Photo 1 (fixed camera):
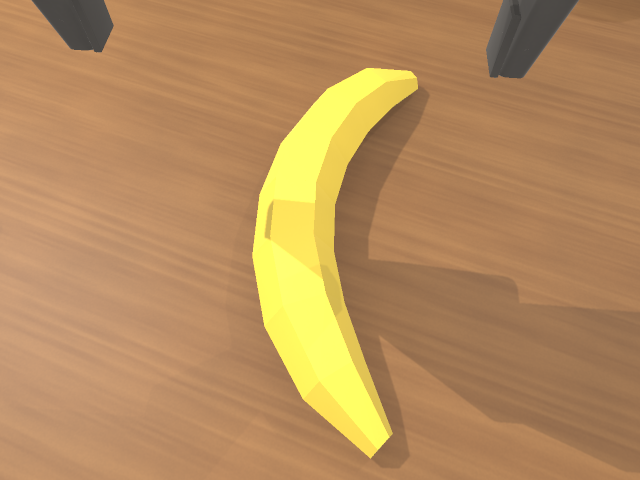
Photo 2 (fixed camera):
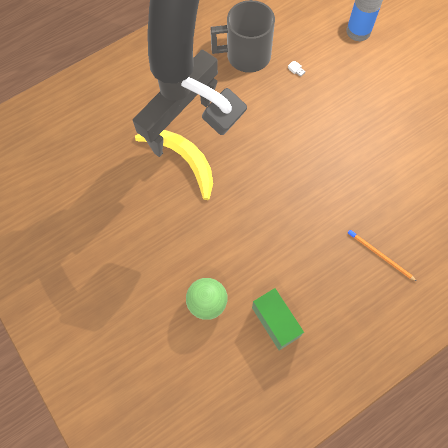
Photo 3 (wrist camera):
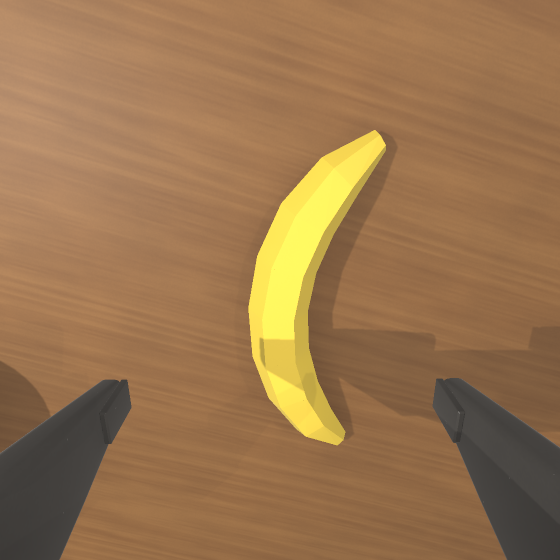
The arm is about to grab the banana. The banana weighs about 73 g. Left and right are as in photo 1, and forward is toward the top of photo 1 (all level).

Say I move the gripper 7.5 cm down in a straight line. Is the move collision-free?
Yes
